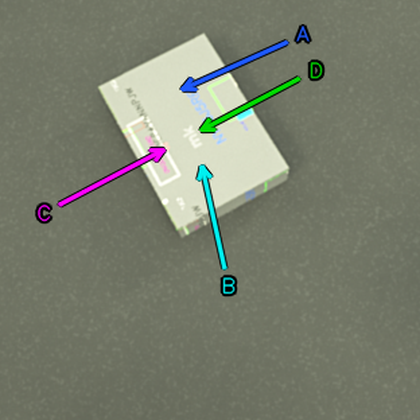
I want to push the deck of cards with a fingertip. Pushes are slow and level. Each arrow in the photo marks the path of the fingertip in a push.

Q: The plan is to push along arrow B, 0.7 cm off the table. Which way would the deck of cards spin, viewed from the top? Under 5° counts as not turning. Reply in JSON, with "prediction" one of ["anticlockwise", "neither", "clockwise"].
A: {"prediction": "neither"}
